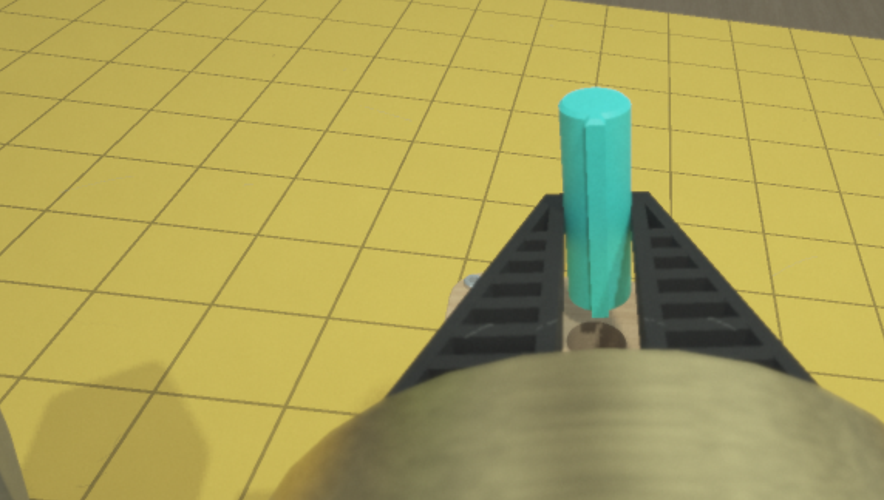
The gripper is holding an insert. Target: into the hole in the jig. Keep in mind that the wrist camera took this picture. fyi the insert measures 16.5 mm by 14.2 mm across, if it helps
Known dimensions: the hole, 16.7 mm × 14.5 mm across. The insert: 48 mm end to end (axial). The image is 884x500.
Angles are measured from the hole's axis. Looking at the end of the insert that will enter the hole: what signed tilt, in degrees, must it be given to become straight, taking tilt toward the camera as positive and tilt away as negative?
-3°
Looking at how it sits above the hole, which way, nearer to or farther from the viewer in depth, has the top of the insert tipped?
Away from the viewer
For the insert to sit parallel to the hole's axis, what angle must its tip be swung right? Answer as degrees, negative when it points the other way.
-7
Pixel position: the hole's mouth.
x=596, y=342
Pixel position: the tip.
x=599, y=294
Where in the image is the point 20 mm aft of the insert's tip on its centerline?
x=597, y=220
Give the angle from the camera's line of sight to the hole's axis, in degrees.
45
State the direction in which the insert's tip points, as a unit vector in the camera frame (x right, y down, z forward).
[0.01, 0.83, 0.56]
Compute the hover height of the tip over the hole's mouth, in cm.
1.50
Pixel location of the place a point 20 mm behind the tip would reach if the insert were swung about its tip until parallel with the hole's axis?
x=609, y=224
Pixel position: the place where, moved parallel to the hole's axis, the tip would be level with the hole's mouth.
x=593, y=341
